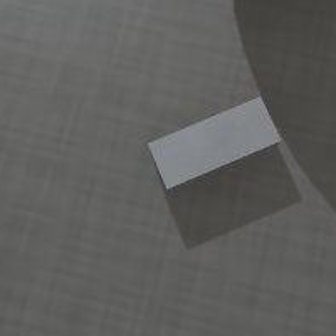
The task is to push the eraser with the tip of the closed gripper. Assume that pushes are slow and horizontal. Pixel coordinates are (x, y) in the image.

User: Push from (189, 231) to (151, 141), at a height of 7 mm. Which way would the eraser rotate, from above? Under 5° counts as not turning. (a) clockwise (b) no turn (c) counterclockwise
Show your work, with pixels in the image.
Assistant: In the image, it goes mostly up.
The center of mass is at (213, 144).
The push's line passes left of the center of mass.
Pushing up, left of the center of mass, turns it clockwise.
Answer: a
